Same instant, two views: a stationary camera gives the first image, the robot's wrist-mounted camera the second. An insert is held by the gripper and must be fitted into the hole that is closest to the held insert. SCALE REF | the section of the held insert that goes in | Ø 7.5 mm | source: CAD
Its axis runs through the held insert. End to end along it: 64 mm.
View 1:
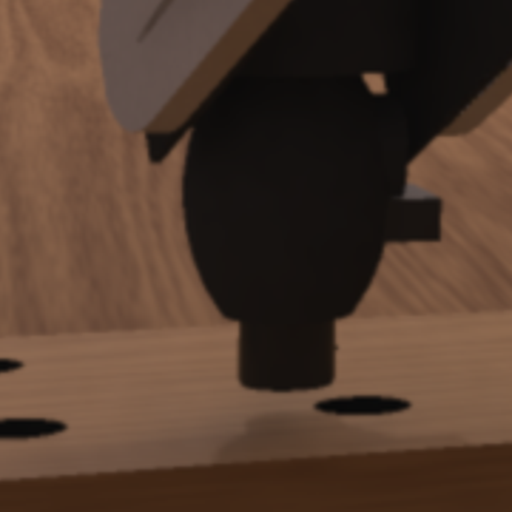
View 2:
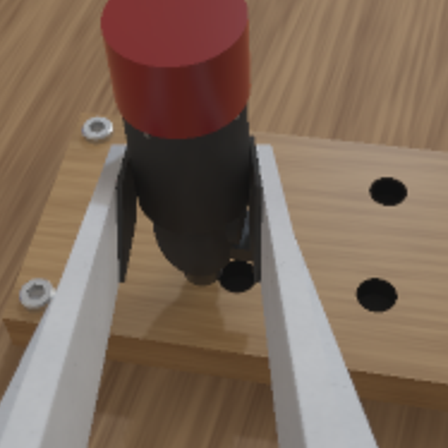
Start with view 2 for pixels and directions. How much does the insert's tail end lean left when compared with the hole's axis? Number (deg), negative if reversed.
0.0
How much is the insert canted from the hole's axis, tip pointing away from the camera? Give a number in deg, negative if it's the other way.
0.0
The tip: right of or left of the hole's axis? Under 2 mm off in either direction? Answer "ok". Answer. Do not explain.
left
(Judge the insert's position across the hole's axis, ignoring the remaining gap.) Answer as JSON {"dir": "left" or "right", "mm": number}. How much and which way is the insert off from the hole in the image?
{"dir": "left", "mm": 6.5}
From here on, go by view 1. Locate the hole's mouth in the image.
(362, 405)
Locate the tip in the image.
(286, 382)
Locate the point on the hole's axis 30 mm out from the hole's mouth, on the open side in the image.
(367, 30)
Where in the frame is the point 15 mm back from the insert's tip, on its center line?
(288, 192)
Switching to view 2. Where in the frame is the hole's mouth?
(237, 276)
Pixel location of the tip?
(203, 270)
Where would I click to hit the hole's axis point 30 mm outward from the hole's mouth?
(231, 176)
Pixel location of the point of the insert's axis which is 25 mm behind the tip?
(193, 188)
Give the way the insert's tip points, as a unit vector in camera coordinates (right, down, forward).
[0.06, 0.63, 0.77]
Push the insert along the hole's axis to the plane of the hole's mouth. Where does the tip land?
(204, 278)
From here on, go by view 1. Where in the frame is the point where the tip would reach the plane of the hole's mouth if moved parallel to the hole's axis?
(286, 414)
